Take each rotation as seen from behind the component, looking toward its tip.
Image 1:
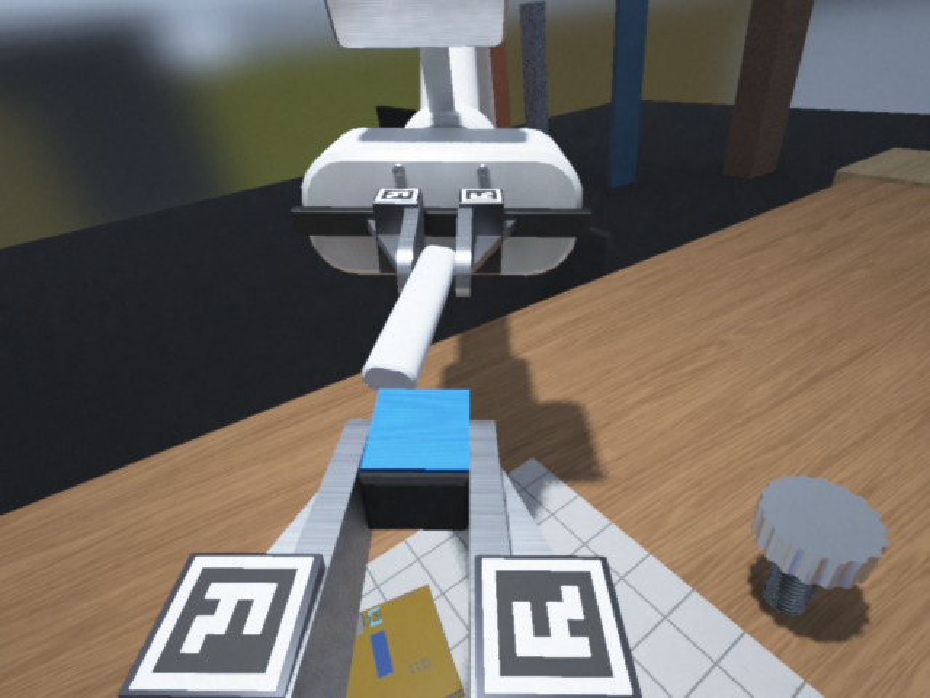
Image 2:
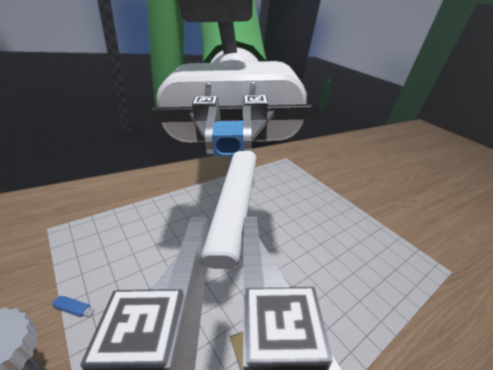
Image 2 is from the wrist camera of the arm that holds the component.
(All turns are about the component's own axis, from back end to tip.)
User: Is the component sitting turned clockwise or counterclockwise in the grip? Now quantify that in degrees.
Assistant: 7 degrees counterclockwise
